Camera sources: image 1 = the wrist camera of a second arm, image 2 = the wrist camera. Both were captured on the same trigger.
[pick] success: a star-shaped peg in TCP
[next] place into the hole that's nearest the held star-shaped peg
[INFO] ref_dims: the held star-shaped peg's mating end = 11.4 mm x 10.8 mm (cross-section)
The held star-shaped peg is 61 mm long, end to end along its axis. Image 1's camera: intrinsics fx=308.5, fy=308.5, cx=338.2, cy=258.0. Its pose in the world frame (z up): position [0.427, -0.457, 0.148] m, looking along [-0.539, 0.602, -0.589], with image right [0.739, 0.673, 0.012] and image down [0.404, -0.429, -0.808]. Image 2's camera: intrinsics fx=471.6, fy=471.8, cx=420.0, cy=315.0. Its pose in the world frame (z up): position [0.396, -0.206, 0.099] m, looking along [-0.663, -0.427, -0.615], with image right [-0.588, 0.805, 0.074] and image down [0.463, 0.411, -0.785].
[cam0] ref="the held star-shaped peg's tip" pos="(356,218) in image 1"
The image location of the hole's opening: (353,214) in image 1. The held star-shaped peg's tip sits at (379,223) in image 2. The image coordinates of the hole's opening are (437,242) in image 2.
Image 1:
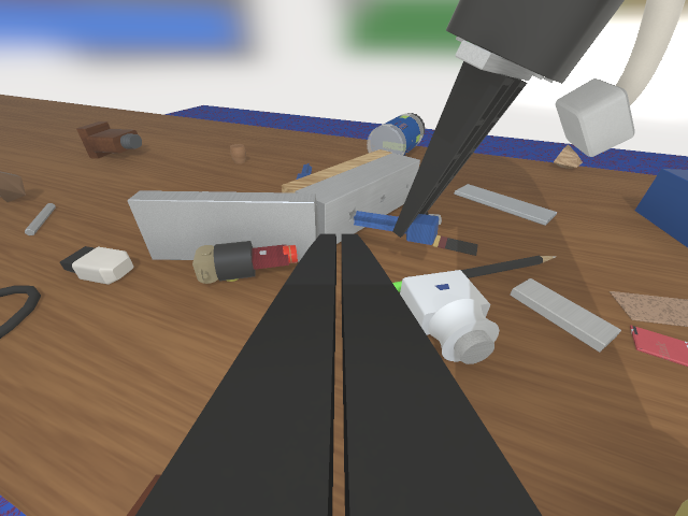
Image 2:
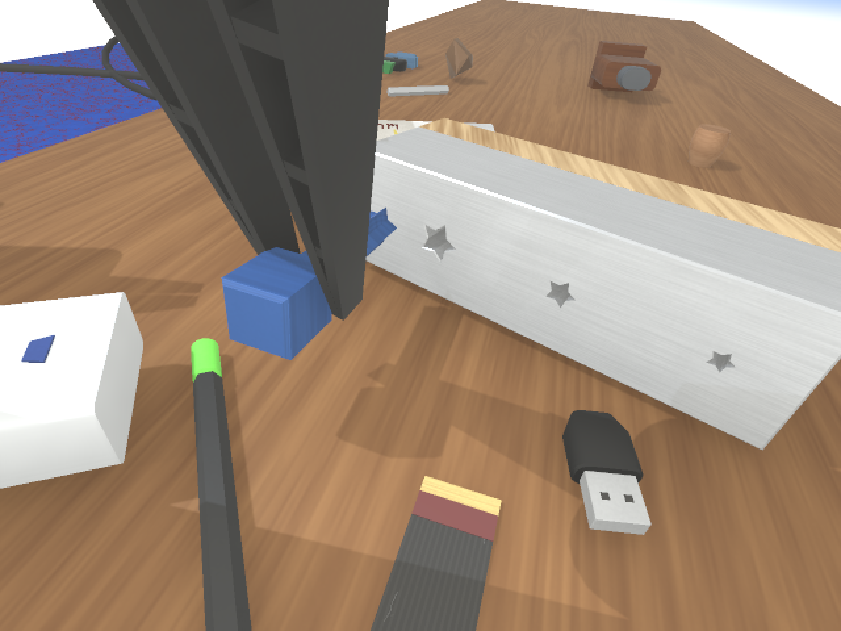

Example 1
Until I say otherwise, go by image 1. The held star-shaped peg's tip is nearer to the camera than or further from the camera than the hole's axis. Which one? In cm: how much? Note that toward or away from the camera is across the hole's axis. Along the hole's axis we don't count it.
Nearer, 1.5 cm

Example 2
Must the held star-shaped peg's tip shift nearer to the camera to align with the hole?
No

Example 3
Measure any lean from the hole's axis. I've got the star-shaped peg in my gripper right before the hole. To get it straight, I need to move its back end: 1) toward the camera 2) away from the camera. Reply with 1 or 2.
1

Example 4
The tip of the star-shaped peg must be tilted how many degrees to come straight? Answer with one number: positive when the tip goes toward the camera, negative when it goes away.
-10°
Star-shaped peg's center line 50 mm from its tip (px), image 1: (419,228)
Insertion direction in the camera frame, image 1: [-0.74, -0.40, 0.54]
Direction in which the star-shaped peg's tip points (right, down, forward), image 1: [-0.89, -0.20, 0.41]
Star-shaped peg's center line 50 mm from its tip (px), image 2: (286,296)
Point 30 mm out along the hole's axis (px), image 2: (376,280)
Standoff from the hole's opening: 1.4 cm
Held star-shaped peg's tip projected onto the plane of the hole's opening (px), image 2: (406,209)
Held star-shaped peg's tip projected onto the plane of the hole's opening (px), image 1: (343,212)
